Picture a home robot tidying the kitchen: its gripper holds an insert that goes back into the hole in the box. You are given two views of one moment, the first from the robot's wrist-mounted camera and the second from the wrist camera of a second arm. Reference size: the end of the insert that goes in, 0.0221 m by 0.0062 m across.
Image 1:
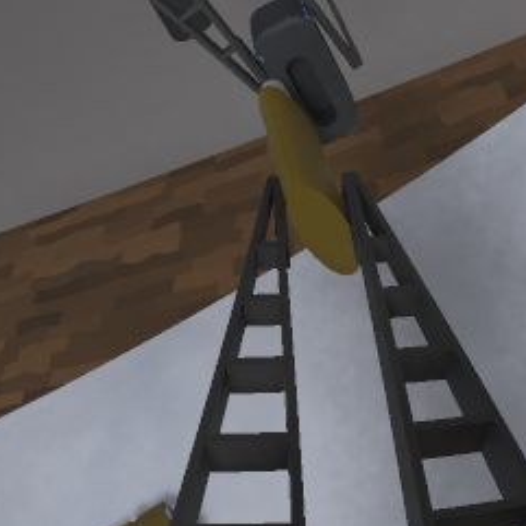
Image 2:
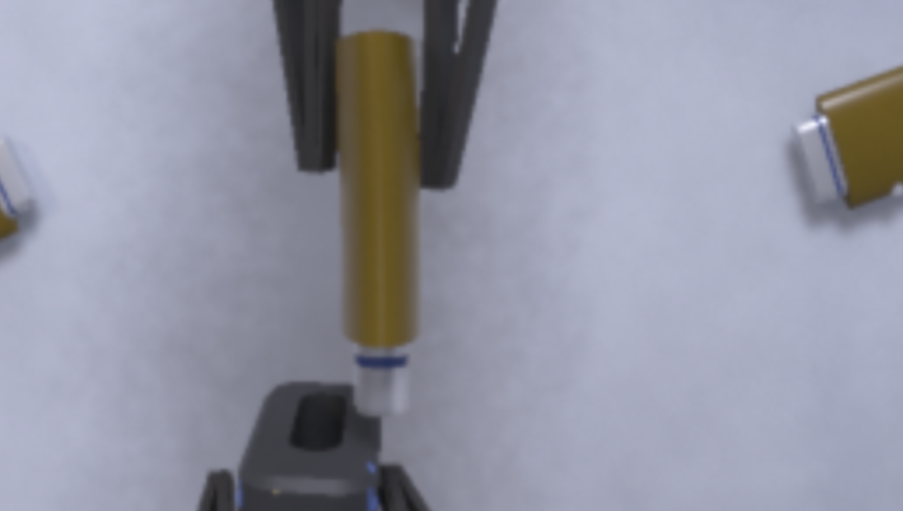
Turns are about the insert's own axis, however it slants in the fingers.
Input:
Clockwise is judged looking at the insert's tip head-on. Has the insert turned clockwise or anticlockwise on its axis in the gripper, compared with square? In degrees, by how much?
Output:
Clockwise, 25 degrees

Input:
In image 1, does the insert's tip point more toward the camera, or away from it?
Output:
Away

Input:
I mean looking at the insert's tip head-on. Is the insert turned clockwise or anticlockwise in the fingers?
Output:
Clockwise
